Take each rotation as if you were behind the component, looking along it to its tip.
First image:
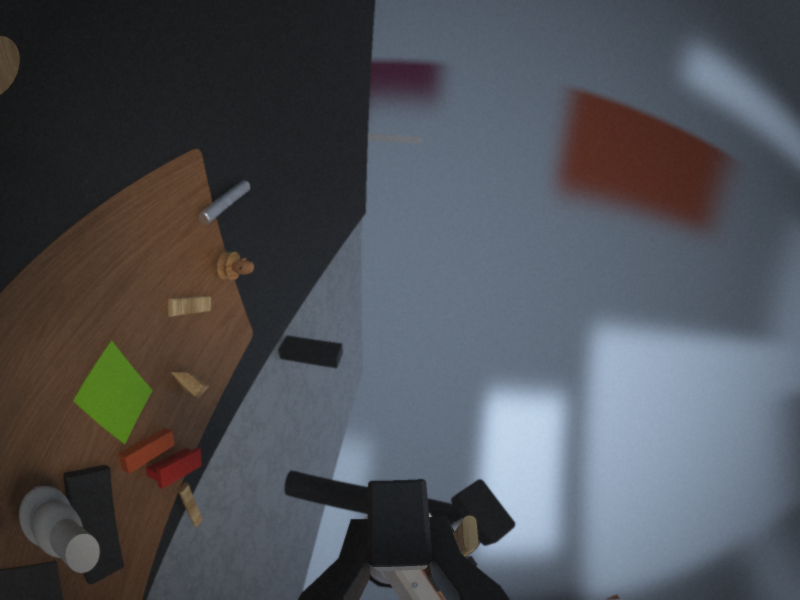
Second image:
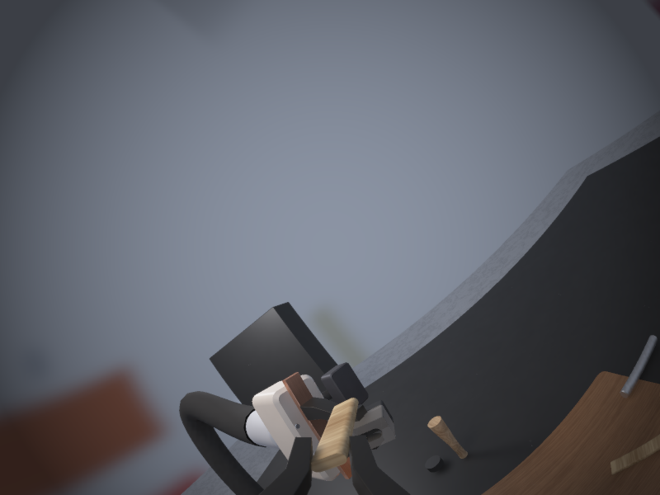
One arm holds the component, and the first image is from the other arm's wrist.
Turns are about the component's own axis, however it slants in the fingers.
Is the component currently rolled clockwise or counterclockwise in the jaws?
Counterclockwise
